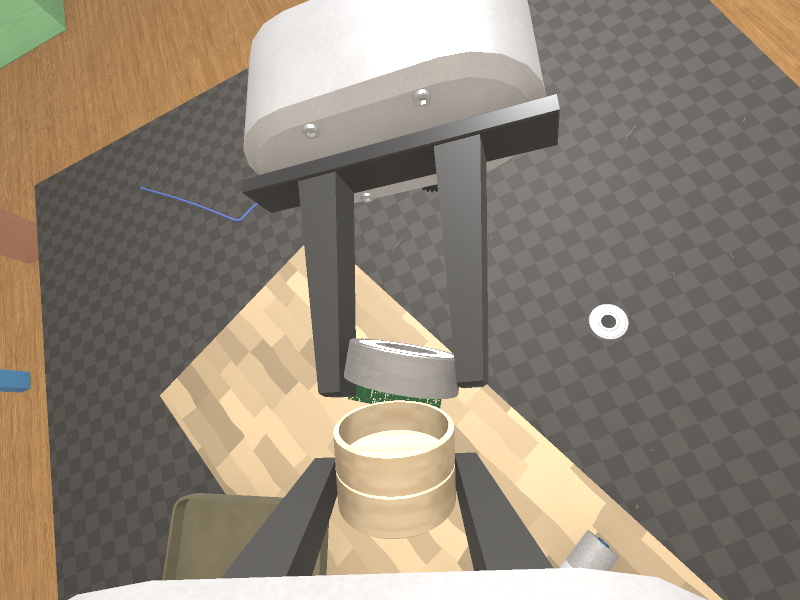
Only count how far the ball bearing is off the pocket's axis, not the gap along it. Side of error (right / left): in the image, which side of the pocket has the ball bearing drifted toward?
Right
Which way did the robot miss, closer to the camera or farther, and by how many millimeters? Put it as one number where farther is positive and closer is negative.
-5.2 mm
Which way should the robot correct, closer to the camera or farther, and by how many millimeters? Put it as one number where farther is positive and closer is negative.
+5.2 mm
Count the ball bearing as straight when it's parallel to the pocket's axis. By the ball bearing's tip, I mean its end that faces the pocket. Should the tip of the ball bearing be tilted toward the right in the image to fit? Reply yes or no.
yes
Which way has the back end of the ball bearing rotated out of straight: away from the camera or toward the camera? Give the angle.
Away from the camera, 10°
